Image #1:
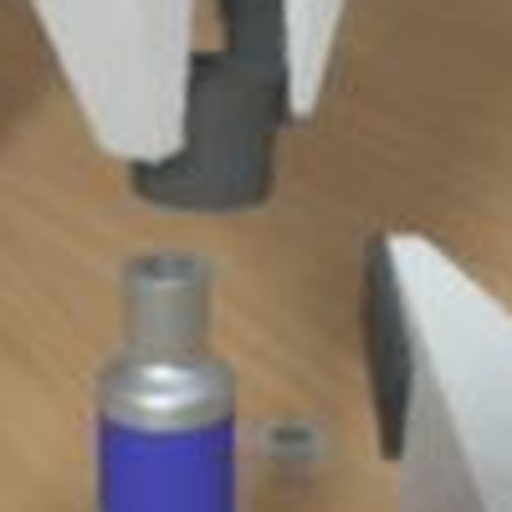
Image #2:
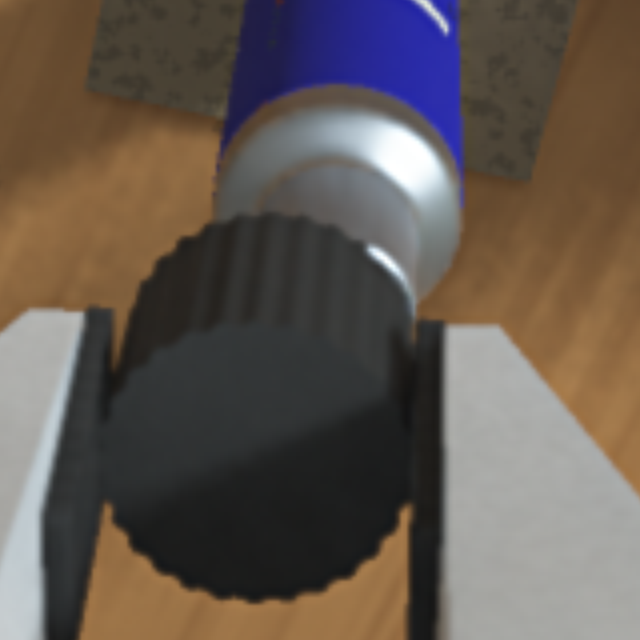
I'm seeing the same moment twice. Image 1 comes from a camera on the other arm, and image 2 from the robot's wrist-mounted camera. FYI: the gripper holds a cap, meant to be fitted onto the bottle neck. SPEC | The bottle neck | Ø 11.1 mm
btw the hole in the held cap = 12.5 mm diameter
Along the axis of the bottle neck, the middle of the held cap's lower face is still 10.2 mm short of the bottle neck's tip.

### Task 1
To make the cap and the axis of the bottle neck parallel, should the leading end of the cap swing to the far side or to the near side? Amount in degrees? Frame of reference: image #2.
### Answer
Near side, 2°
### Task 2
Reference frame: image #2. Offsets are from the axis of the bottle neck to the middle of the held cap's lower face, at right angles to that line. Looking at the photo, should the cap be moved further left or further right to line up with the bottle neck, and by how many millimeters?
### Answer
Further right, 3.5 mm
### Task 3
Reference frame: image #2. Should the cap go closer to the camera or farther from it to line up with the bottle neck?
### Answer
Farther
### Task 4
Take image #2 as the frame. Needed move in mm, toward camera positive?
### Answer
-3.0 mm
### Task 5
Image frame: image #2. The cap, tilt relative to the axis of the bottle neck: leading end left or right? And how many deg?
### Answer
0°
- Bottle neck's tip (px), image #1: [165, 266]
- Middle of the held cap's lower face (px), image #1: [201, 188]
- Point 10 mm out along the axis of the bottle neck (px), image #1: [164, 190]
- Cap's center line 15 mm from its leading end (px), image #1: [205, 71]
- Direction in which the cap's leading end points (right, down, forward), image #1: [-0.03, 0.97, 0.25]
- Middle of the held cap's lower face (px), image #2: [271, 344]
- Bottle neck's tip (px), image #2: [329, 316]
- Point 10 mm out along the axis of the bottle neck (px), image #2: [324, 391]
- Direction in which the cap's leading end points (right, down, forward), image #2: [-0.01, -0.33, 0.94]
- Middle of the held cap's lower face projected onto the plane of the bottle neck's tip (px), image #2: [279, 270]
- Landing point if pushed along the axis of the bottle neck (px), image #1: [202, 265]
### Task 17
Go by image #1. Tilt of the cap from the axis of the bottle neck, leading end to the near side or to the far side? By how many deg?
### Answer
Far side, 1°
